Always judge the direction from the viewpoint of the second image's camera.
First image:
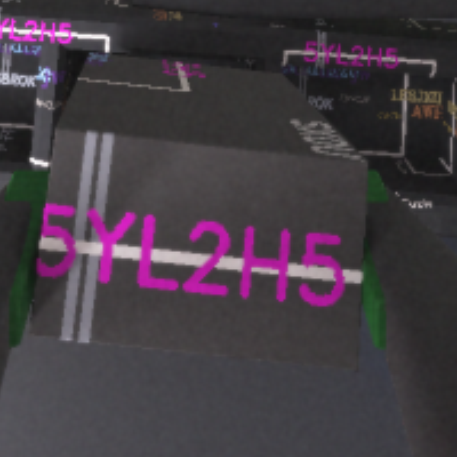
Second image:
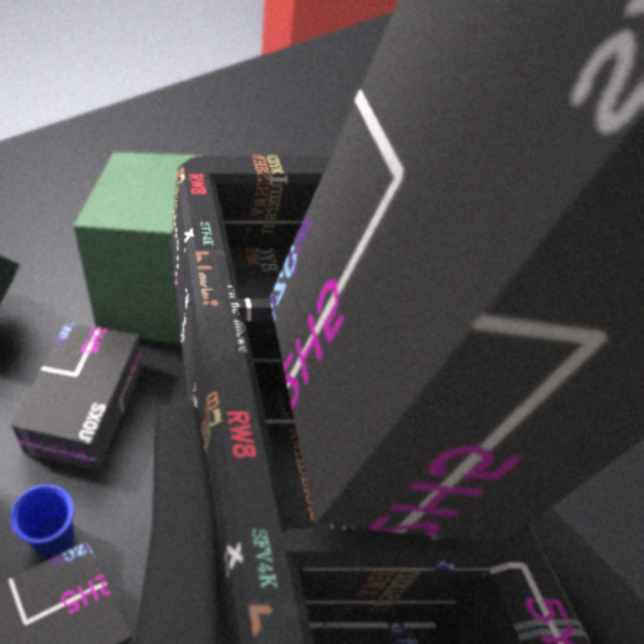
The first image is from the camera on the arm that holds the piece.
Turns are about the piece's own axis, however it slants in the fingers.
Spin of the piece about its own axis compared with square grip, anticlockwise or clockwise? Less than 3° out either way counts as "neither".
clockwise
